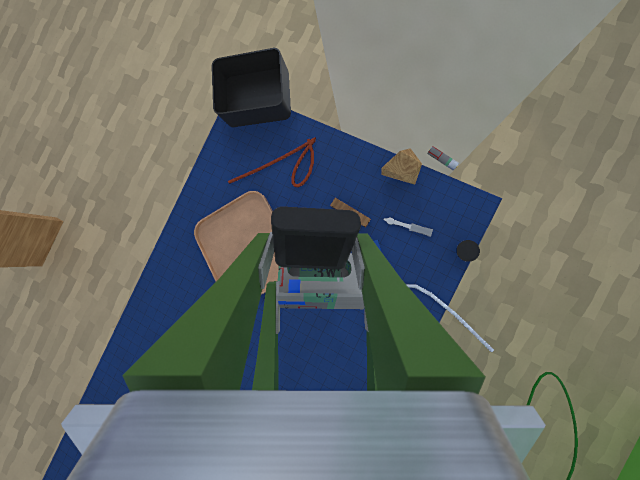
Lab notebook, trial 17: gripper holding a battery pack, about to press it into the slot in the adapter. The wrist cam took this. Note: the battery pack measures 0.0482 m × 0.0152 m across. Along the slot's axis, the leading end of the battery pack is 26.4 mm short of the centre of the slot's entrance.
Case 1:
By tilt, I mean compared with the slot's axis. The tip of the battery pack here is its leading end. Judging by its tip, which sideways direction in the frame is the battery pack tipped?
Left

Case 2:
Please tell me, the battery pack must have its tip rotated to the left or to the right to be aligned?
To the right.

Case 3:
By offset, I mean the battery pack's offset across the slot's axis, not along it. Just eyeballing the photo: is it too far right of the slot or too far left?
It's too far left.

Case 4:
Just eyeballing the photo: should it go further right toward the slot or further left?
It should go further right.

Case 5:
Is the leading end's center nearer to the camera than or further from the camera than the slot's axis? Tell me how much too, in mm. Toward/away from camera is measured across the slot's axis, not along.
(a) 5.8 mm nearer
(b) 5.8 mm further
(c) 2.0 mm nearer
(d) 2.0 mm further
a

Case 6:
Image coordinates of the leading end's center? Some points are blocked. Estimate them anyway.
[311, 258]

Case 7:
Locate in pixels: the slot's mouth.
[319, 267]

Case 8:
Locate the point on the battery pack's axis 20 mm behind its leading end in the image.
[313, 244]

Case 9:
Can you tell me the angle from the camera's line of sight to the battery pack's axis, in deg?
26.1

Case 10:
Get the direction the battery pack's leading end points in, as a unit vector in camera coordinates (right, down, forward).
[-0.09, 0.49, 0.87]

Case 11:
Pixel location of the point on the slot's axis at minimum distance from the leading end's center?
[320, 251]

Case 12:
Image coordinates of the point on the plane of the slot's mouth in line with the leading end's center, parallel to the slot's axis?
[310, 273]
